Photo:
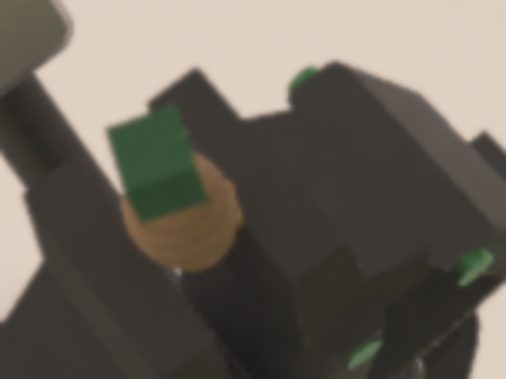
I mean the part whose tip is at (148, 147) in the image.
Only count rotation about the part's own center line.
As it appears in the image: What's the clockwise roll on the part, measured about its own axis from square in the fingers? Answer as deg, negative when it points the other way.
20
